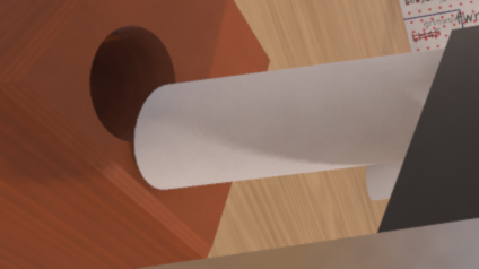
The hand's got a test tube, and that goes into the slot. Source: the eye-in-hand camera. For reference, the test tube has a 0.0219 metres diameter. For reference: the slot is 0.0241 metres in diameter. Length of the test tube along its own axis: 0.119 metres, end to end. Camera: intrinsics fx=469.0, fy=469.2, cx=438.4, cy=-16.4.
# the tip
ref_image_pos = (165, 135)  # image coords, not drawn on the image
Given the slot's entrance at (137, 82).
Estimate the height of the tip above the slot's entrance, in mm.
1
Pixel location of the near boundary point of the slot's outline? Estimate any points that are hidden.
(89, 86)
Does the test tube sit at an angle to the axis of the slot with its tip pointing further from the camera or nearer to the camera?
nearer
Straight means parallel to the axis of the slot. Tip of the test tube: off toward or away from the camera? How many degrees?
Toward, 2°
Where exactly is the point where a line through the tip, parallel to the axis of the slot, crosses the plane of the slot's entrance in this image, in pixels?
(163, 136)
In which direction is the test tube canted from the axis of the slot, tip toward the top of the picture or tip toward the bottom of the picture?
up
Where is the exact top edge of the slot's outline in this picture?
(134, 25)
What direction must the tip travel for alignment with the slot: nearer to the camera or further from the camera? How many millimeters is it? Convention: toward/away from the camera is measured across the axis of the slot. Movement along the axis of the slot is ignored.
7 mm nearer
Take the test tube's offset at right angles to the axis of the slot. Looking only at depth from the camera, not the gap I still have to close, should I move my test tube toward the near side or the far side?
Toward the near side.
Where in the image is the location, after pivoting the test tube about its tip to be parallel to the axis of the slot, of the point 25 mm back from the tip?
(275, 117)
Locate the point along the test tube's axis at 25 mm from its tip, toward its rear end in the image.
(276, 121)
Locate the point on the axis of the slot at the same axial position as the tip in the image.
(140, 81)
